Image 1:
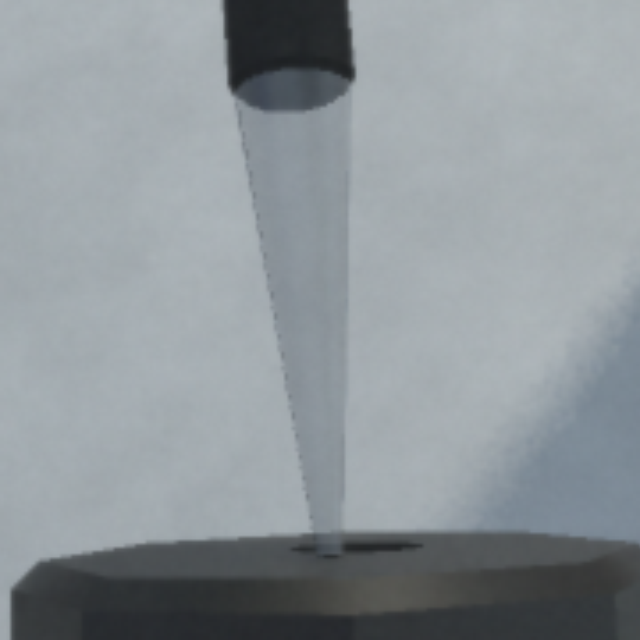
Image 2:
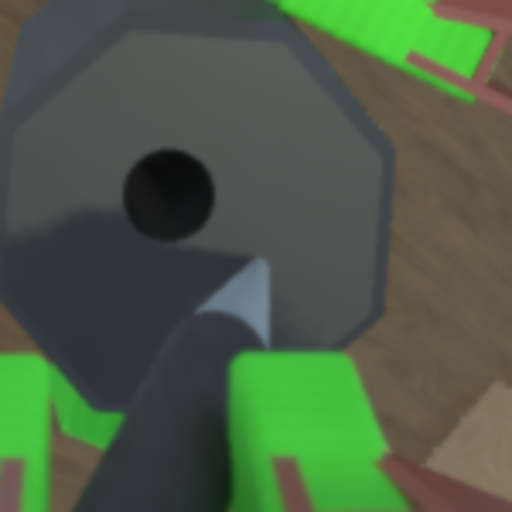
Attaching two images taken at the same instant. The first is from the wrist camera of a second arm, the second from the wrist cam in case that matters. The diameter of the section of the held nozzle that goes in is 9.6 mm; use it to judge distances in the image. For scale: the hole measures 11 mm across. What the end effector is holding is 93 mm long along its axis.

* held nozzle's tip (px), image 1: (329, 556)
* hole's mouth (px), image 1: (357, 547)
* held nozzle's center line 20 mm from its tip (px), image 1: (308, 293)
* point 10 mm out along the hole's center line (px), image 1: (353, 421)
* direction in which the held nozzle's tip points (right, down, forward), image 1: [0.08, 0.92, -0.38]
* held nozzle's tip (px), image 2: (259, 266)
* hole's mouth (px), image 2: (169, 195)
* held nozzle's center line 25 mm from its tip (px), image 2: (232, 327)
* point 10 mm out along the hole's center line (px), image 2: (173, 219)
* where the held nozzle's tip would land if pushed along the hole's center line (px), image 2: (258, 265)
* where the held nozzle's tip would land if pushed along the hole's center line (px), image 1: (330, 561)
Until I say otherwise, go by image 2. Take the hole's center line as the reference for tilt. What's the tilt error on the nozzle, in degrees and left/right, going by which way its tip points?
10.9° right
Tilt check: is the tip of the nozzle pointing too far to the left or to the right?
right
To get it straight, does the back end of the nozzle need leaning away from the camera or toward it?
Away from the camera
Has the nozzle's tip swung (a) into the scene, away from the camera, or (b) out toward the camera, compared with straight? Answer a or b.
a
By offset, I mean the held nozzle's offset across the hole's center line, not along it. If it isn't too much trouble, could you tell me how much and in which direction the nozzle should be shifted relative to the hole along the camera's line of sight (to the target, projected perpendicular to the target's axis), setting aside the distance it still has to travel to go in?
10.7 mm toward the camera
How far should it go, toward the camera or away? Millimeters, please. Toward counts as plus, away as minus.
+10.7 mm
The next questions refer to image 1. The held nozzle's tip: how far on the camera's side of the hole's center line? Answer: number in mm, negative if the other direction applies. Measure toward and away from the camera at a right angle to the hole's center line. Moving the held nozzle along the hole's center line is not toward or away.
13.2
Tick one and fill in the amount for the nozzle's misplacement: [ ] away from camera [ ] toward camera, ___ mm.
Toward camera, 13.2 mm
